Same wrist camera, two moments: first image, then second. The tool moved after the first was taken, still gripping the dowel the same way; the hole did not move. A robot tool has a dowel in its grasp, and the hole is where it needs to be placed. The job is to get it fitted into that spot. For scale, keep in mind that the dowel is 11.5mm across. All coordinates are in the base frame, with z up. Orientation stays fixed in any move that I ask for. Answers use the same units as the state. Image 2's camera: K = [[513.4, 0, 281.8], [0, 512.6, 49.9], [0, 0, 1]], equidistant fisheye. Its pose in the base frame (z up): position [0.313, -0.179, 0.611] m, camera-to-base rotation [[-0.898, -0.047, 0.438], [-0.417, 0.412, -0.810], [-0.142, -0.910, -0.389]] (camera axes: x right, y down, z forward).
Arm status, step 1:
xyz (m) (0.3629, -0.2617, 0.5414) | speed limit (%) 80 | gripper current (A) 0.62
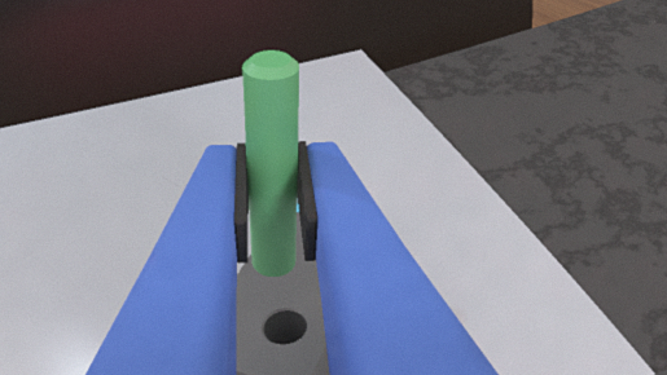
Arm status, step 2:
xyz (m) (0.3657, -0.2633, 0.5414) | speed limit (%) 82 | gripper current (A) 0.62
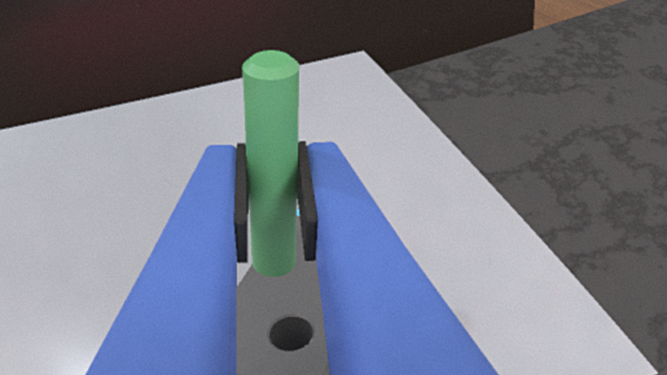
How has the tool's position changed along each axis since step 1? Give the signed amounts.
(0.0028, -0.0016, 0.0000)

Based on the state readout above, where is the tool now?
(0.3657, -0.2633, 0.5414)

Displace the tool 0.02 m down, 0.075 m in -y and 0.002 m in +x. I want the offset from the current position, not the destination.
(0.0020, -0.0750, -0.0200)
